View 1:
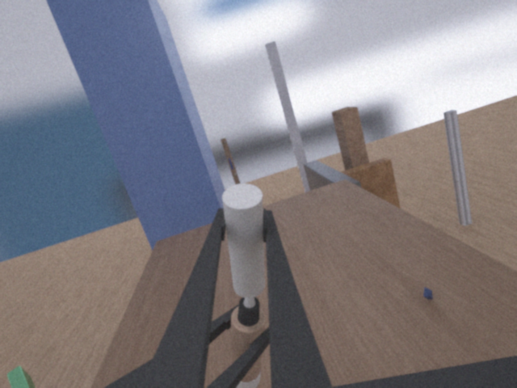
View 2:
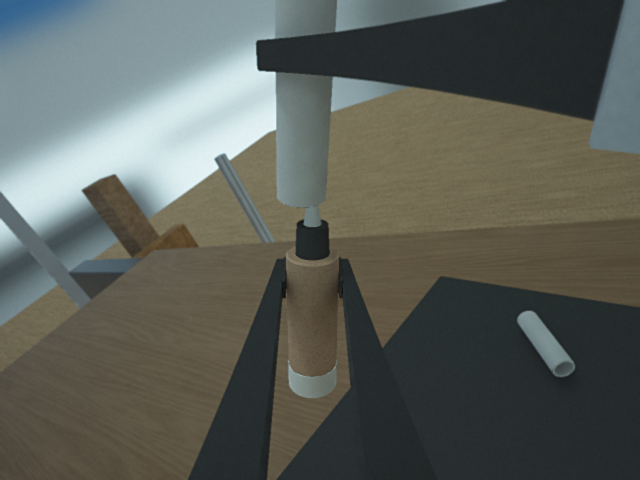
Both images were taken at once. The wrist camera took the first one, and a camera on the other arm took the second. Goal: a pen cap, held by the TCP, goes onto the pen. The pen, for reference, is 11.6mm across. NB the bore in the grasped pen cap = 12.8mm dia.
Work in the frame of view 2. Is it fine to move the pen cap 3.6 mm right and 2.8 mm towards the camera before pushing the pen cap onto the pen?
No. Swing the pen cap's back end 9° away from the camera, pivoting on its leading end. Then make that move, and push it straight on.
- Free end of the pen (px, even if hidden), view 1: (249, 293)
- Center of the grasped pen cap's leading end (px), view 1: (249, 284)
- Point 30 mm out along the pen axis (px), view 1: (252, 246)
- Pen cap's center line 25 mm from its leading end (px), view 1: (246, 251)
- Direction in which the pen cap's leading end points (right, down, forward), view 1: [0.03, 0.78, 0.63]
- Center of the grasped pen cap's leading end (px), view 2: (301, 196)
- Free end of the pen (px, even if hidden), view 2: (312, 203)
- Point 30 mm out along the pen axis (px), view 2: (312, 105)
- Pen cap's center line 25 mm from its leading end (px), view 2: (303, 119)
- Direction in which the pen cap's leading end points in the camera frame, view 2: [-0.04, 0.85, 0.52]
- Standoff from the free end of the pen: 1.3 mm
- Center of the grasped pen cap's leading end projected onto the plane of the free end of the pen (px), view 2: (301, 200)
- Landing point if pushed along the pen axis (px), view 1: (249, 286)
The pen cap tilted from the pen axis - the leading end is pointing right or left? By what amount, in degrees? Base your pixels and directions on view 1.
5° right
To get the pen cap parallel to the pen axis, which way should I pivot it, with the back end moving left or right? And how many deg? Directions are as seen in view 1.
5° right
